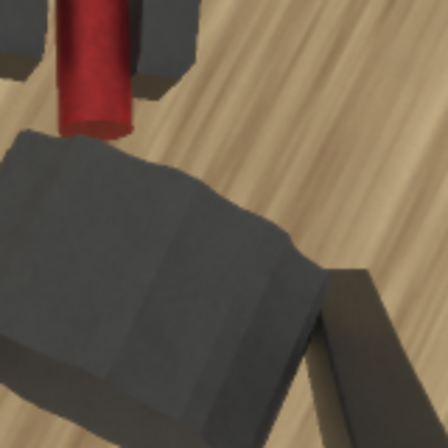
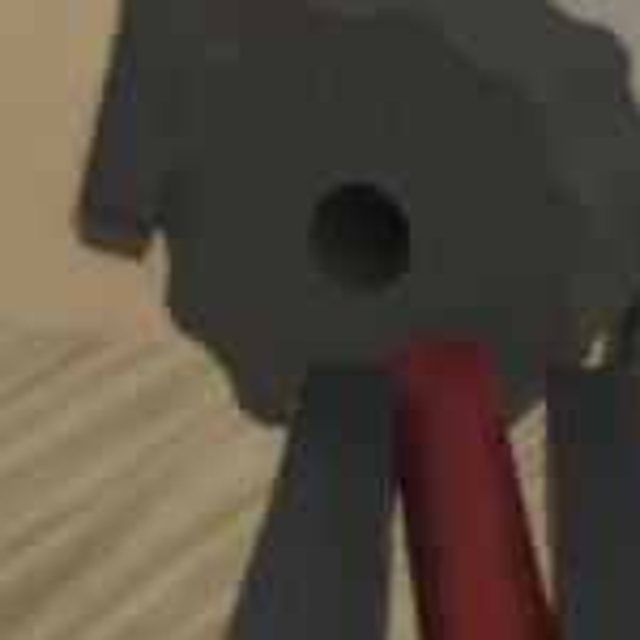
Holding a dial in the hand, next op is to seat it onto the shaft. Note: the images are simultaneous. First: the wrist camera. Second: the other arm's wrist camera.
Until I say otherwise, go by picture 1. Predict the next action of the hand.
Swing the dial's back end 27.5° right and 2.8° away from the camera, pivoting on its leading end. Shift the dial 6.4 mm left and 4.5 mm away from the camera. Then push it straight on.
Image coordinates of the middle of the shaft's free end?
(95, 131)
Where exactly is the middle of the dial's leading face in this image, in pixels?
(167, 220)
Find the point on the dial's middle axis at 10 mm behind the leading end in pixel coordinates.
(121, 317)
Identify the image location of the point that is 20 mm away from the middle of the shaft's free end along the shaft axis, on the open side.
(104, 337)
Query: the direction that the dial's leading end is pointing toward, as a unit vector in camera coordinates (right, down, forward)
[0.43, -0.85, 0.30]
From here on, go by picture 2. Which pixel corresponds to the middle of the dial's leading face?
(360, 238)
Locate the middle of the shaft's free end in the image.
(440, 386)
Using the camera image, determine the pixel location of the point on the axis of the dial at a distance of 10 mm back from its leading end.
(417, 201)
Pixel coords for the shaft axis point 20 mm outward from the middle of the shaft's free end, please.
(418, 265)
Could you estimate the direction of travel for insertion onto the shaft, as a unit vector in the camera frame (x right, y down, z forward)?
[0.08, 0.36, -0.93]
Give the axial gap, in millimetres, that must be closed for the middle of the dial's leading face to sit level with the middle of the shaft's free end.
10.2 mm
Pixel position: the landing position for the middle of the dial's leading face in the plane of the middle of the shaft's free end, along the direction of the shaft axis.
(368, 299)
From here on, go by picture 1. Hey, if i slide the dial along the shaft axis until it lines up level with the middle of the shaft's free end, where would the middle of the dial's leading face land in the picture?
(162, 114)
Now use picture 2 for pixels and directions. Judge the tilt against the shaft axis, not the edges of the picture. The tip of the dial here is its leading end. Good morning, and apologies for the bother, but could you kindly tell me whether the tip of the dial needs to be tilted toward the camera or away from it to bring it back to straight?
Away
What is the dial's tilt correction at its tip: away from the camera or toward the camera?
The tip needs 10.7° away from the camera.
